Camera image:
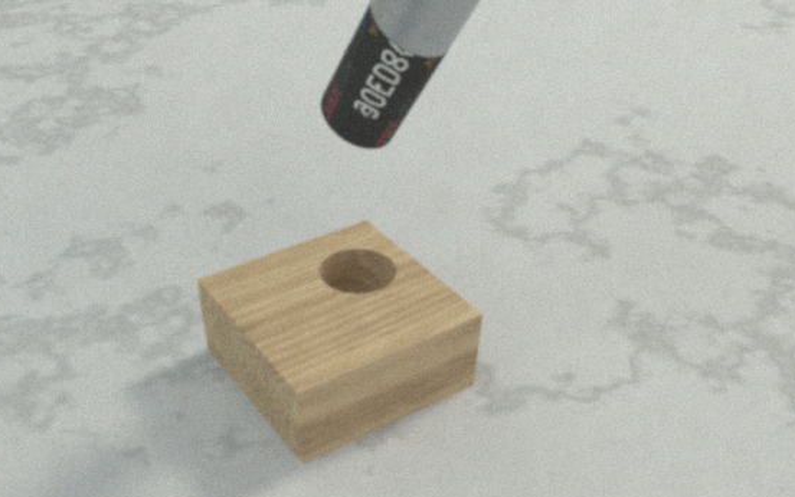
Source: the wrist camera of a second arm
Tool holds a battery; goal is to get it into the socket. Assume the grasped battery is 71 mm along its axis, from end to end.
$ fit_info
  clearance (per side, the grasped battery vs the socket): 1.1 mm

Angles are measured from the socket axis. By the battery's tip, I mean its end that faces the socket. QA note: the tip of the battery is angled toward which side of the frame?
Left

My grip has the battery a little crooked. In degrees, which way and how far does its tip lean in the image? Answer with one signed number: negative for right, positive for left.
24°

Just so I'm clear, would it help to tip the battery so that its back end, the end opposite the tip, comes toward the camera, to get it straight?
No
